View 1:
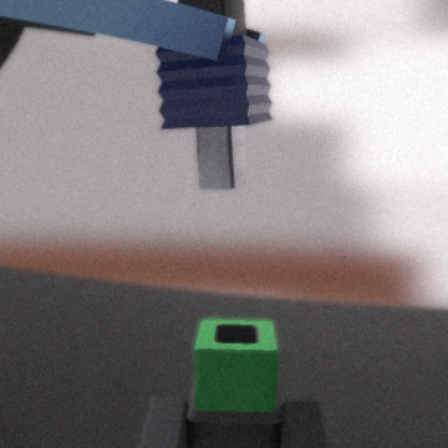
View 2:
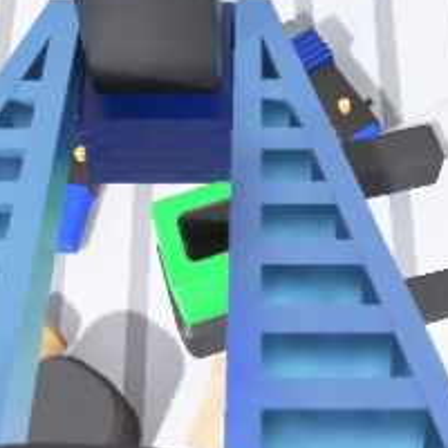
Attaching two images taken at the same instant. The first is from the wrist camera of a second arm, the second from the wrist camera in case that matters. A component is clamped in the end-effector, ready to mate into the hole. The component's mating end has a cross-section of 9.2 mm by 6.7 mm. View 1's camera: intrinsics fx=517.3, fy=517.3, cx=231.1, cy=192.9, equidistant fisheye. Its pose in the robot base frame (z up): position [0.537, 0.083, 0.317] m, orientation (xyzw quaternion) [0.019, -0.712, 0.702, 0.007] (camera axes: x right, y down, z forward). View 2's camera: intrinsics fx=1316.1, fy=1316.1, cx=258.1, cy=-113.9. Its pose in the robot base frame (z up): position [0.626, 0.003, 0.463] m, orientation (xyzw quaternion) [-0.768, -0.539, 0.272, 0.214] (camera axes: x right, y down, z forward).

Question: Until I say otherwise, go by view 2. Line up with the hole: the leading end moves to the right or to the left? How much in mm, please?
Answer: 2.6 mm right

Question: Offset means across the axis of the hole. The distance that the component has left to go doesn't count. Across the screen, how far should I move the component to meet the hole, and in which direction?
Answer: 2.6 mm to the right

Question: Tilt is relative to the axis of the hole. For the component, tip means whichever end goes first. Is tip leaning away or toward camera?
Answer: away

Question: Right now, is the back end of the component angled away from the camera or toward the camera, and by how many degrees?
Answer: Toward the camera, 5 degrees

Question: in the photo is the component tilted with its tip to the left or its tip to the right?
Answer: left

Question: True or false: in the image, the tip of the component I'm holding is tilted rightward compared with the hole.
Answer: False
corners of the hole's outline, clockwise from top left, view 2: (177, 216), (242, 195), (255, 240), (189, 261)
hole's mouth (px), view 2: (216, 227)
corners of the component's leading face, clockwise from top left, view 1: (199, 189), (215, 181), (246, 181), (233, 189)

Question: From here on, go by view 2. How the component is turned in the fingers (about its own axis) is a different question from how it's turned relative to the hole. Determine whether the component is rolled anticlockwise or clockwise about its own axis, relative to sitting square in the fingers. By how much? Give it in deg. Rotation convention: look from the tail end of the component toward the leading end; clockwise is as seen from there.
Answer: 0°
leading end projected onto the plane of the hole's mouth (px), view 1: (220, 328)
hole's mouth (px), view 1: (236, 333)

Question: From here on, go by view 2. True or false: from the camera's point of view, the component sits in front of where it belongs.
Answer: True

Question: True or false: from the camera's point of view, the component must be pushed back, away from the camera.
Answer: True
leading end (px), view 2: (172, 160)
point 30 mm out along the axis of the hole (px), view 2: (181, 125)
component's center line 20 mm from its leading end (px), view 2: (162, 85)
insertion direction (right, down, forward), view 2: [0.12, 0.63, 0.76]
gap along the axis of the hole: 27.7 mm
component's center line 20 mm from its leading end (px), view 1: (217, 76)
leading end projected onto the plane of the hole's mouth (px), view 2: (206, 252)
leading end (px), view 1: (223, 185)

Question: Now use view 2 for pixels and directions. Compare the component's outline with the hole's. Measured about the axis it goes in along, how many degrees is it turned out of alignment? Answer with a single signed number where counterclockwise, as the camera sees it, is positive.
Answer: -16 degrees

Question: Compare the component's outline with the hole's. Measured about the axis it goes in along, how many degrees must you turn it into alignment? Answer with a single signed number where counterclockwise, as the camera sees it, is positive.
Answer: +16 degrees
